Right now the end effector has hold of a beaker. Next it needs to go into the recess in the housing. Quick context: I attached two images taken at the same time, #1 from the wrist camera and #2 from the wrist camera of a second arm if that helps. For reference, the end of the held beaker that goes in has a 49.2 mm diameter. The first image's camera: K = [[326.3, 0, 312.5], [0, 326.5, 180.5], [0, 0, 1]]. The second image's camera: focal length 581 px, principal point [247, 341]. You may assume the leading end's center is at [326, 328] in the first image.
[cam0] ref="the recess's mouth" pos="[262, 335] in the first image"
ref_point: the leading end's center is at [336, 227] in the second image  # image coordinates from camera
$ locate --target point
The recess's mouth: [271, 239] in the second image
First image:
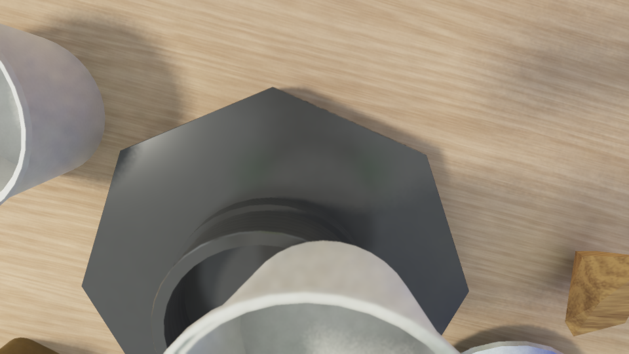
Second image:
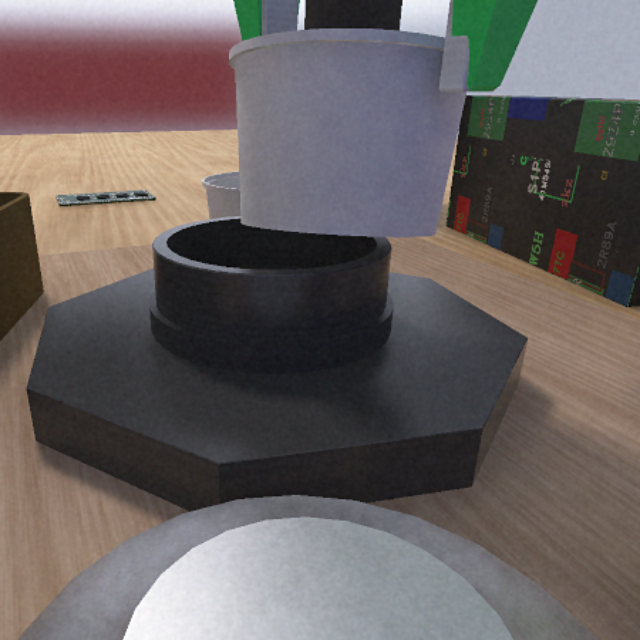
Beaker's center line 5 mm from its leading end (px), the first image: [325, 339]
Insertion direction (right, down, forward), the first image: [0.00, -0.25, 0.97]
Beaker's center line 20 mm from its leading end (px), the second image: [343, 146]
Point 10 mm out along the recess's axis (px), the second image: [271, 203]
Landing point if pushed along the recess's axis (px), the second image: [335, 249]
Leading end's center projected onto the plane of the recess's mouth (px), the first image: [325, 315]
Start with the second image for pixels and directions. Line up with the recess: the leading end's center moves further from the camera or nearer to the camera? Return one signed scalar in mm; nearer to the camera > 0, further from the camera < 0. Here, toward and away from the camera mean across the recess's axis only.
-9.2
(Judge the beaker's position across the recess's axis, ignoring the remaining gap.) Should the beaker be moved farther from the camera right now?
Yes
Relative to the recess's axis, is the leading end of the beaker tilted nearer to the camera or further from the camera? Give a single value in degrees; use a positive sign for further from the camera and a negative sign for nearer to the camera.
-9
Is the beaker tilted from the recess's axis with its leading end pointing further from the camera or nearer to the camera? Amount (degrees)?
9° nearer
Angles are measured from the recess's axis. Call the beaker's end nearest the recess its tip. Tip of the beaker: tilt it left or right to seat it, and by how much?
Right by 2°
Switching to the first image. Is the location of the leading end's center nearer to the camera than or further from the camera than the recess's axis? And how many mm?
8.6 mm nearer
